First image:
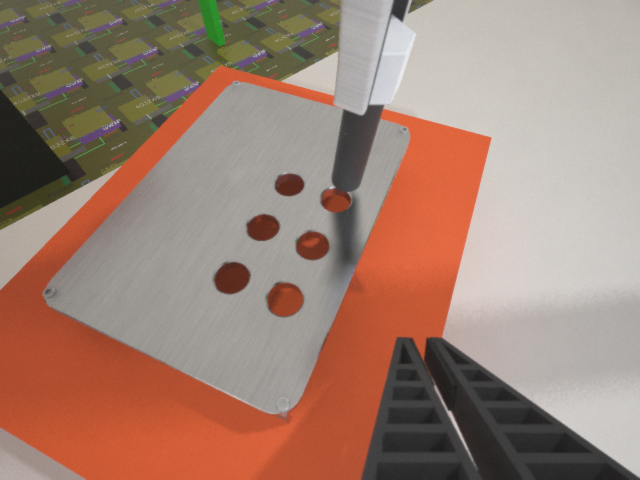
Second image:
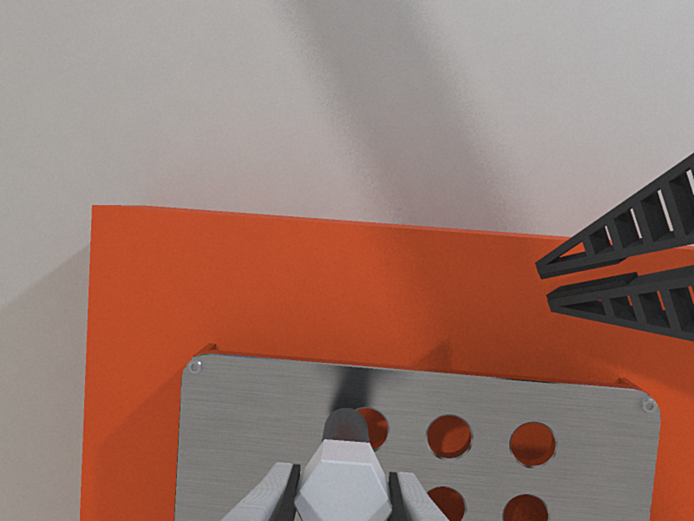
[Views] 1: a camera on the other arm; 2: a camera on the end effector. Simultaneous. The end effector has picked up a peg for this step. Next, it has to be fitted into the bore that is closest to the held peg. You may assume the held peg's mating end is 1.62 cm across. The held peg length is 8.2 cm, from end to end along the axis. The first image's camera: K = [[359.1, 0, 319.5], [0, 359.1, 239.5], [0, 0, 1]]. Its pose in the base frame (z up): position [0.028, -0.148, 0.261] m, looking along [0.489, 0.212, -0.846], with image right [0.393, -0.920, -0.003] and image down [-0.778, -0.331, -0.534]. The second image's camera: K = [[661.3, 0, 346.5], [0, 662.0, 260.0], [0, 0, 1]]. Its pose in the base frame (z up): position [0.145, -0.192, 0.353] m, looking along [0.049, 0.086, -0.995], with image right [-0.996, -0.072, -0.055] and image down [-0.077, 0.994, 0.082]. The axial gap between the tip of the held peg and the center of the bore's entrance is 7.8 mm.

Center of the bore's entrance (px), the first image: [335, 199]
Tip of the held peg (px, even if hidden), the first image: [345, 181]
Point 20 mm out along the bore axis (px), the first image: [337, 173]
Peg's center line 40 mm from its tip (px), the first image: [359, 125]
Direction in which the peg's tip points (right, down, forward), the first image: [-0.08, 0.46, 0.88]
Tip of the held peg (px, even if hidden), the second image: [345, 429]
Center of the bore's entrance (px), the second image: [366, 430]
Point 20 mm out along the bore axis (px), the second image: [364, 449]
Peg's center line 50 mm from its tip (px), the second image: [344, 468]
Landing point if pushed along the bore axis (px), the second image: [347, 422]
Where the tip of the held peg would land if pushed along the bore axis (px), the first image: [345, 190]

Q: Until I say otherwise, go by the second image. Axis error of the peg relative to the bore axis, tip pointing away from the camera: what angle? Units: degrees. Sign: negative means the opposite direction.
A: 6

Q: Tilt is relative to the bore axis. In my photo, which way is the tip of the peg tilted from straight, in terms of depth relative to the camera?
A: Away from the camera

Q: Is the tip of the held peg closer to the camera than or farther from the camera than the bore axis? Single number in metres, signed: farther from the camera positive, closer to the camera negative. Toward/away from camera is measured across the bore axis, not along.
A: -0.0021

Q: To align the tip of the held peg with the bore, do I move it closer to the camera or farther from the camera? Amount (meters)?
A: Farther, 0.0021 m

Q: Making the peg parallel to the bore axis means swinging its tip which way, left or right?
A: Right

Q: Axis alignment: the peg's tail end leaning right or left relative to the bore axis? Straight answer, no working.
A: Right
